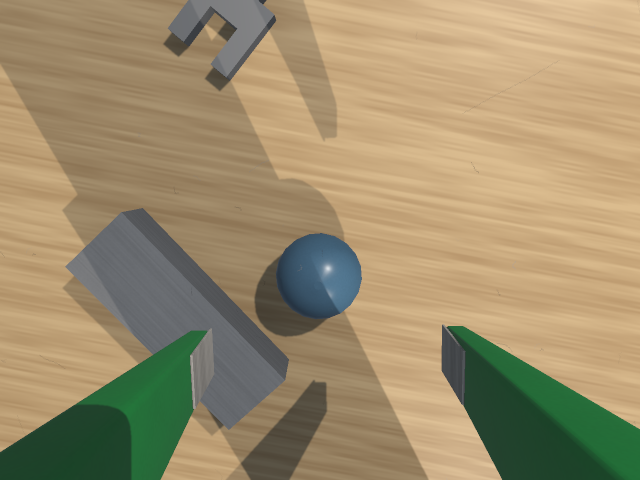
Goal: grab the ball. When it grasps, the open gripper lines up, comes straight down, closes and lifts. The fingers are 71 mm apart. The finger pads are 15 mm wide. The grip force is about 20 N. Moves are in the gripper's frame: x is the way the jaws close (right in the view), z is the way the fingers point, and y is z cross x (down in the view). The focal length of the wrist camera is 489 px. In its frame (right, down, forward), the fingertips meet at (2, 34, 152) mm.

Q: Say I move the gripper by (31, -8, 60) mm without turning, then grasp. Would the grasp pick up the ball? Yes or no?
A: No
